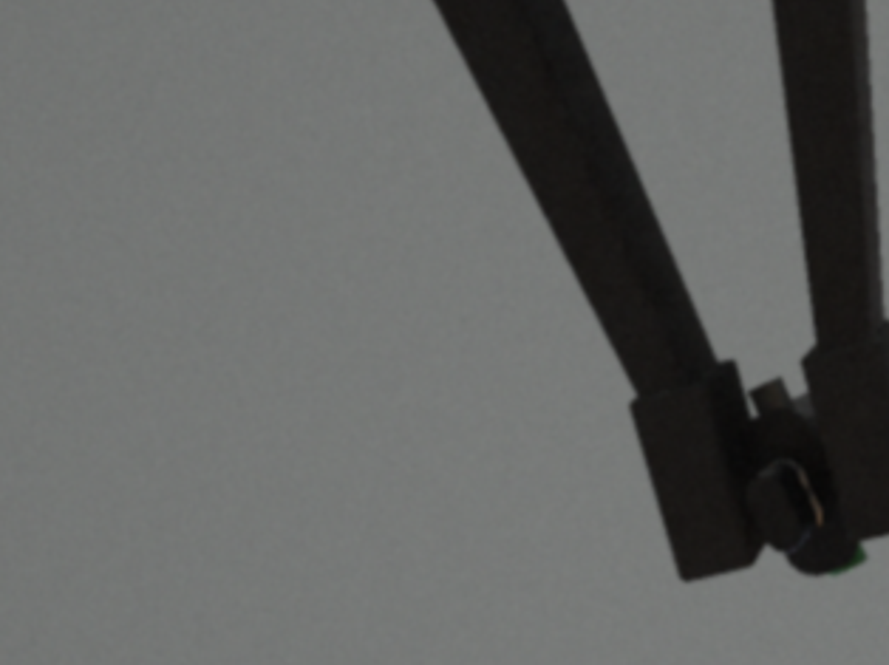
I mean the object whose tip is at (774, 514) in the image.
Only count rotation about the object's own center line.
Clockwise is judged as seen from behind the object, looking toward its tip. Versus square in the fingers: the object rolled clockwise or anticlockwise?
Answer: clockwise
